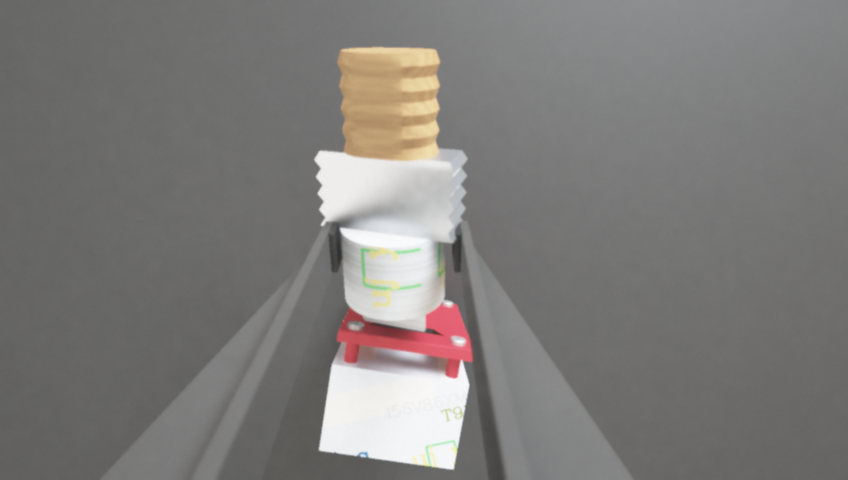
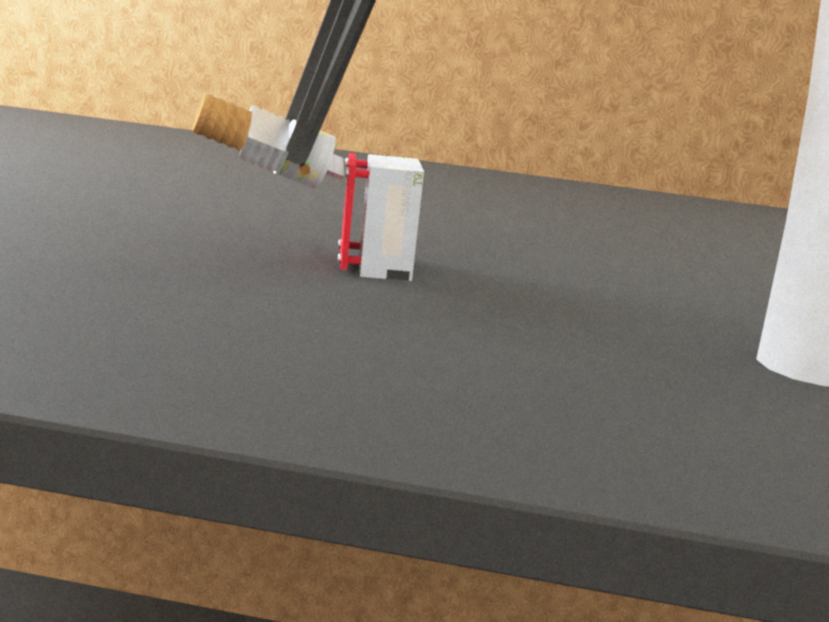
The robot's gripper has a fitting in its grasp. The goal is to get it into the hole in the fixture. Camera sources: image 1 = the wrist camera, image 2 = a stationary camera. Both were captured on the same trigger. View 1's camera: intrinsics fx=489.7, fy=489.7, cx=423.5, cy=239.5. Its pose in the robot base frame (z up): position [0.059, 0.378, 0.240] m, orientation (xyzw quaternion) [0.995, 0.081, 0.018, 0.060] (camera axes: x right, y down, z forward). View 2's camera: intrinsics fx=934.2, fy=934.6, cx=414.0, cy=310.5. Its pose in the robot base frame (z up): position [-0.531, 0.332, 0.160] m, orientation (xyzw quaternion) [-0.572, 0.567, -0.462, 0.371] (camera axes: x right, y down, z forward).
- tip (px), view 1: [396, 322]
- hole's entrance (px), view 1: [406, 327]
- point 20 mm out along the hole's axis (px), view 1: [415, 277]
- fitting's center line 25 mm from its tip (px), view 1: [394, 262]
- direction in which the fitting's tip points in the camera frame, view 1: [0.00, 0.91, 0.42]
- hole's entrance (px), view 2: [347, 183]
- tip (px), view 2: [342, 170]
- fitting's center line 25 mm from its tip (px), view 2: [305, 155]
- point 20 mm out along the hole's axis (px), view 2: [316, 180]
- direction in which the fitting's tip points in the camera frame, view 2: [0.89, 0.32, 0.34]
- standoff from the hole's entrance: 3.9 mm
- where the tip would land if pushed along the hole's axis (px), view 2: [348, 170]
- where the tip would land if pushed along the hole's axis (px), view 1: [394, 332]
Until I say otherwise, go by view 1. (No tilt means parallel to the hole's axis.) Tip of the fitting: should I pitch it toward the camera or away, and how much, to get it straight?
Toward, 18°
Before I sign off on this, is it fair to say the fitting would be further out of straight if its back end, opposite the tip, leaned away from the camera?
No
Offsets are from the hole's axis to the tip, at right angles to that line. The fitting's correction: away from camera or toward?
Away from the camera.
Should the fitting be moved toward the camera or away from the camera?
away from the camera
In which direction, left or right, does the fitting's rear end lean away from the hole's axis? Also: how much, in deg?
9° left
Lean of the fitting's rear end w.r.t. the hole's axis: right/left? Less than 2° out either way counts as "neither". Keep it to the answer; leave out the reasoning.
left
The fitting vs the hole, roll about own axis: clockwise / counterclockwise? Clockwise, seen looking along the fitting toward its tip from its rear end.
clockwise
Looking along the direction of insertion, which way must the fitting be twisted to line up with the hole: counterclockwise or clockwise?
counterclockwise
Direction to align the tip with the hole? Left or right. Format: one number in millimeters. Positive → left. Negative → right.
-4.4
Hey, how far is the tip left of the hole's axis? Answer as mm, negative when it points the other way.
+4.4
